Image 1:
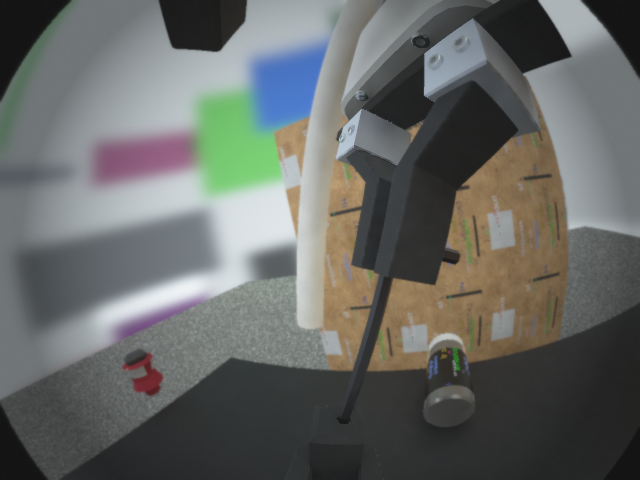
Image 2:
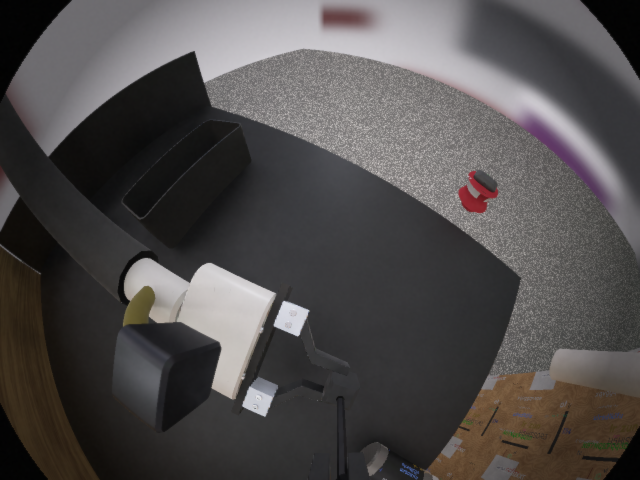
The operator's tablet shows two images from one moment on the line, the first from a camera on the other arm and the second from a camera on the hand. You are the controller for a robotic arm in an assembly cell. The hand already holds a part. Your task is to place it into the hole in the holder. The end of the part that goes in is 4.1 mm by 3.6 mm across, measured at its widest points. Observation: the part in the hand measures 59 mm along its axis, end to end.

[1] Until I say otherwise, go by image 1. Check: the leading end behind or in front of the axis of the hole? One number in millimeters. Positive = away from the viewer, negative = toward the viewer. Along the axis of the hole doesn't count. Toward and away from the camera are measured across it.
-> 0.1
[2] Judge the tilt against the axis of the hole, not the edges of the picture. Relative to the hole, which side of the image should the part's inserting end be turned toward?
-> Right
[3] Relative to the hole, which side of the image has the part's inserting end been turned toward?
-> Left
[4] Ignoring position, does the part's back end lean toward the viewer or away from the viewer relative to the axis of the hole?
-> away
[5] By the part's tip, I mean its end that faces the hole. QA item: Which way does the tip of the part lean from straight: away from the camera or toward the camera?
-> The tip leans 6° toward the camera.
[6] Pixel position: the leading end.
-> [343, 416]
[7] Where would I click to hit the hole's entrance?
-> [344, 419]
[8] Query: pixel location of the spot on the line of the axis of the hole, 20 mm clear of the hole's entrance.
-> [346, 373]
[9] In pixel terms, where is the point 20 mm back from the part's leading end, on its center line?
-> [360, 367]
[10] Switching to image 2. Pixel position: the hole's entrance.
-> [340, 399]
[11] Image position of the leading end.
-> [340, 400]
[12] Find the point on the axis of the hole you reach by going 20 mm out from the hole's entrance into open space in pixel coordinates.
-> [340, 413]
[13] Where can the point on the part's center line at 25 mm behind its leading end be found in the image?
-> [341, 428]
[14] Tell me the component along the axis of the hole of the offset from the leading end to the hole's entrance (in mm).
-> 1.4
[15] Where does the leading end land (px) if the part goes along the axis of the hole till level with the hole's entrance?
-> [340, 399]
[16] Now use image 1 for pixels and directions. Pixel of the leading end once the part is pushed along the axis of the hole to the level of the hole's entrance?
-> [343, 418]
